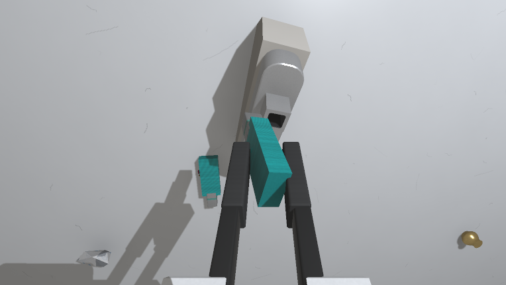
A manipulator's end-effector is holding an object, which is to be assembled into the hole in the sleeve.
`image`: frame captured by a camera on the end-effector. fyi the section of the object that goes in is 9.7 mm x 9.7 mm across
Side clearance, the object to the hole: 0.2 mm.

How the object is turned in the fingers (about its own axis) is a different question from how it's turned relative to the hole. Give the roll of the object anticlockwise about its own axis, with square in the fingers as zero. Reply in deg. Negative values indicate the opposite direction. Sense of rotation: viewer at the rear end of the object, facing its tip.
-14

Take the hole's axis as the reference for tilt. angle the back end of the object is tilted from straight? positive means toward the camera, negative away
+10°

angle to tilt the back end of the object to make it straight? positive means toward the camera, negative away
-10°

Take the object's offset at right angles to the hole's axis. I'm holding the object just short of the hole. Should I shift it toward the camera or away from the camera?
I should shift it away from the camera.

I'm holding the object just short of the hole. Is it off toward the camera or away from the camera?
It's off toward the camera.

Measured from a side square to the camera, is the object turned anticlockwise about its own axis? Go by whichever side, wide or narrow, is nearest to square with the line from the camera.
no

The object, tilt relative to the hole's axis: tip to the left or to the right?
left

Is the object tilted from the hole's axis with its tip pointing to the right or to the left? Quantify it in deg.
left, 11 degrees
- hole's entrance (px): x=275, y=120
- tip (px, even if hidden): x=251, y=120
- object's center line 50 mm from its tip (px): x=272, y=183
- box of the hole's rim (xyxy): [265, 113, 285, 128]
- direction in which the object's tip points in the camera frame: [-0.21, -0.60, 0.77]
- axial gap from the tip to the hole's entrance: 11.1 mm
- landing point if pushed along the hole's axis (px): x=251, y=108
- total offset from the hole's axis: 17.4 mm
